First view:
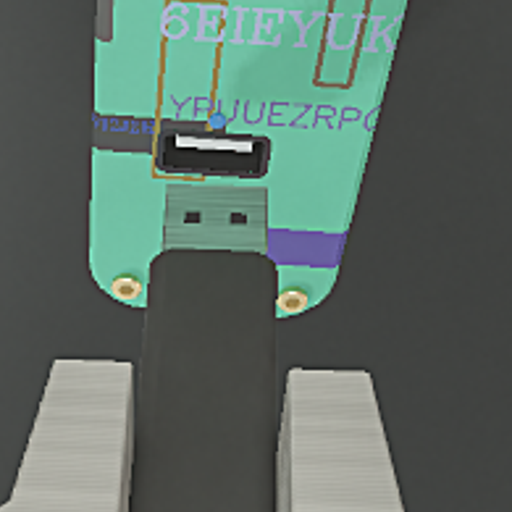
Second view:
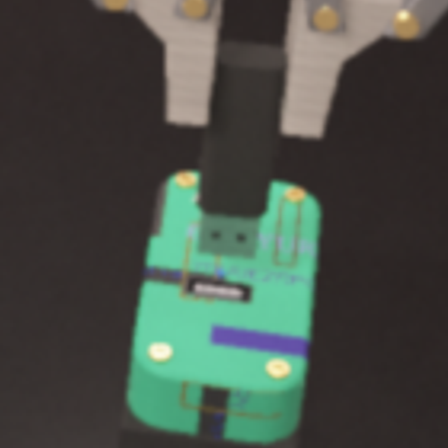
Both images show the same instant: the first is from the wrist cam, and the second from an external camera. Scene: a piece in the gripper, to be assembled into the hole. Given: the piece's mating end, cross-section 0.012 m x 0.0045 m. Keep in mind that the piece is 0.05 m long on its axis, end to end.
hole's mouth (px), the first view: (212, 154)
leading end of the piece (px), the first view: (216, 197)
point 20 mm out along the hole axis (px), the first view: (207, 264)
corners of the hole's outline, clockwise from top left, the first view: (164, 134), (265, 141), (259, 173), (162, 166)
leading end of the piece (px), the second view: (226, 250)
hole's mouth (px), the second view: (218, 289)
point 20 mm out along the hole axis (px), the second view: (228, 212)
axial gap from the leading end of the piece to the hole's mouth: 9.5 mm
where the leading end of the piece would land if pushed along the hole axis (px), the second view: (221, 286)
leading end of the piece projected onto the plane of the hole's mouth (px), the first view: (218, 147)
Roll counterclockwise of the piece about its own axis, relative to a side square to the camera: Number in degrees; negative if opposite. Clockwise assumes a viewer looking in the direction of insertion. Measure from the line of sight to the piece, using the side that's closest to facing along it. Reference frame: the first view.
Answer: -1
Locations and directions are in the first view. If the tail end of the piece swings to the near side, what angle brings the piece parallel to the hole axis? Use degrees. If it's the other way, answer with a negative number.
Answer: 3
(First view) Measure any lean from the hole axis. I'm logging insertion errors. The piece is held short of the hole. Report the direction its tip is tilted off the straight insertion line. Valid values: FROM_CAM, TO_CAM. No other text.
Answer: TO_CAM
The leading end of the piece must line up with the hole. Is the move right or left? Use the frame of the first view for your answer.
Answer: left
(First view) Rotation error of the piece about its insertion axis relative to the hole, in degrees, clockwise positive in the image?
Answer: -3
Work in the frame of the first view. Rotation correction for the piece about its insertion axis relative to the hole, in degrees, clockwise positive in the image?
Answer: +3
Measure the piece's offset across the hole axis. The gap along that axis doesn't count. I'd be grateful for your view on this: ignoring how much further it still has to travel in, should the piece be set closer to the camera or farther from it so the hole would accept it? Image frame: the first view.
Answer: farther
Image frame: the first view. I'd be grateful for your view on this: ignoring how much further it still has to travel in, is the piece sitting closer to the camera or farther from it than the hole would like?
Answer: closer
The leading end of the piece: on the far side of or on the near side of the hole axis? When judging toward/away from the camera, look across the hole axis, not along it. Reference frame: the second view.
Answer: far side
